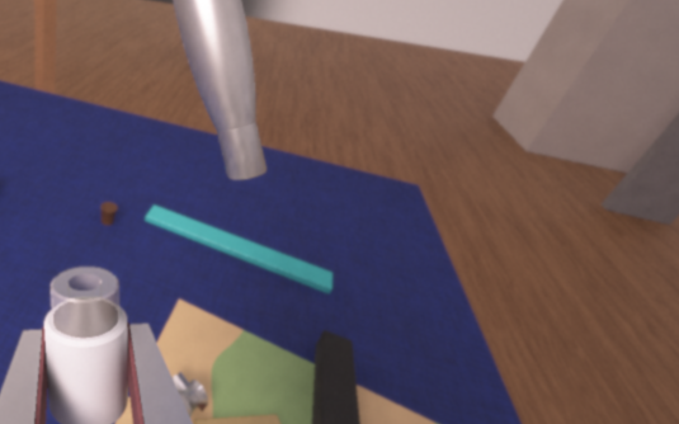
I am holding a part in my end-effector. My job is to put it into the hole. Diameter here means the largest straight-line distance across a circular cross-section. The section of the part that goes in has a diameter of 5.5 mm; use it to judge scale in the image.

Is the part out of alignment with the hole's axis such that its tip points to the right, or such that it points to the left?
right
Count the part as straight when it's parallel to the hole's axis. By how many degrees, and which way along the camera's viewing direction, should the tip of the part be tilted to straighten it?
2° away from the camera
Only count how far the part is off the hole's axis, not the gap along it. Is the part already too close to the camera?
Yes
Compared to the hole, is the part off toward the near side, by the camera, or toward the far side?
Toward the near side, 10.3 mm.
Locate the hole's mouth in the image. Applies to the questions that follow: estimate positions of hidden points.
(84, 282)
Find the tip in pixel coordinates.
(247, 173)
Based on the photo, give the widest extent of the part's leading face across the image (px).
40 px
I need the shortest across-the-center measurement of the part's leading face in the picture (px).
10 px
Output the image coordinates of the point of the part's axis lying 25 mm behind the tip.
(206, 3)
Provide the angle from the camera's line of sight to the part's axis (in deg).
75°
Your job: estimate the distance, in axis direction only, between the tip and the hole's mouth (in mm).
24.1 mm
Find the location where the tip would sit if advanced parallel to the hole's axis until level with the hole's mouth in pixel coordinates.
(240, 322)
